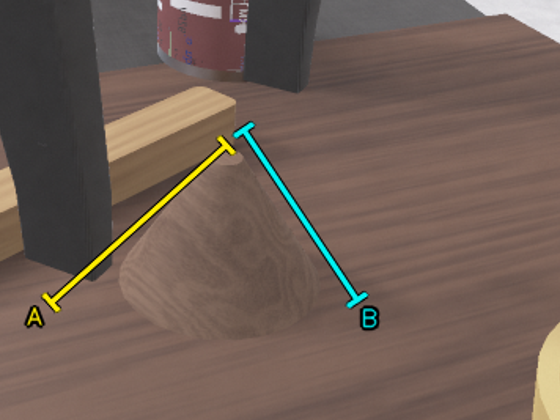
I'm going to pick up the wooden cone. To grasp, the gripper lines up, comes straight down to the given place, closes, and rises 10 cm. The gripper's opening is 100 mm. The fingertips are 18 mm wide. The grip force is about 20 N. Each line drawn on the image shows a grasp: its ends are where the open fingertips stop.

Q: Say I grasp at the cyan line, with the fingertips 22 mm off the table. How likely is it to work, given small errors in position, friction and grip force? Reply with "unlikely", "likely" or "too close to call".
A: unlikely
